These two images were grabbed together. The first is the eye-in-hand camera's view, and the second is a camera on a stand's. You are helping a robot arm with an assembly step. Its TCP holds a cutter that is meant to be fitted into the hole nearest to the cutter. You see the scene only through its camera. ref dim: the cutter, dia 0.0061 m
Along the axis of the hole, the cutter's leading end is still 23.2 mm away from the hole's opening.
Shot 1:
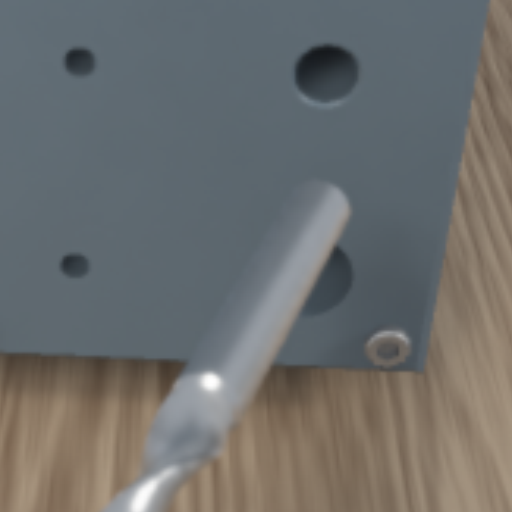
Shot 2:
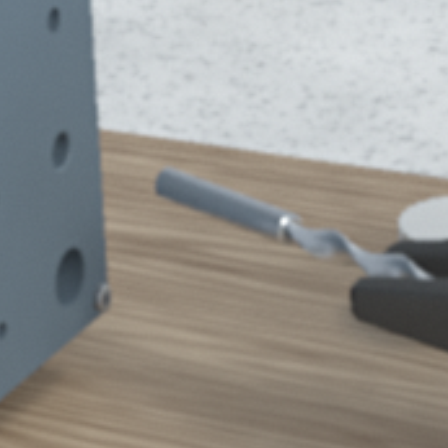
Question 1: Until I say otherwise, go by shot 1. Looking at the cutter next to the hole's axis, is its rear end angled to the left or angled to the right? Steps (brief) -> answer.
Leading end at (321, 204)
30 mm back along its center line: (218, 383)
If it were straight, that would be at (346, 400)
The difference has a component of 124.7 px to the left
At about 12.31 px/mm, that's 124.7 / 12.31 = 10.1 mm
Its rear end leans asin(10.1 / 30) = 20° that way, so its leading end points to the right
=> Left

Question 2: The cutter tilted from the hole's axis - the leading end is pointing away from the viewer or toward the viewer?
Away
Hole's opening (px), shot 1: (326, 76)
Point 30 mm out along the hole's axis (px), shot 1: (350, 223)
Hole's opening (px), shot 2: (62, 150)
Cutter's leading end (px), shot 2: (164, 181)
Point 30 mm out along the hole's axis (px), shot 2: (200, 172)
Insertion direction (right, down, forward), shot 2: [-0.84, -0.08, 0.54]
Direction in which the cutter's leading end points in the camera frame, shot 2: [-0.60, -0.18, 0.78]
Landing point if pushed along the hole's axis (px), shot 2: (57, 164)
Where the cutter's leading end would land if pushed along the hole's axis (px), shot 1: (306, 93)
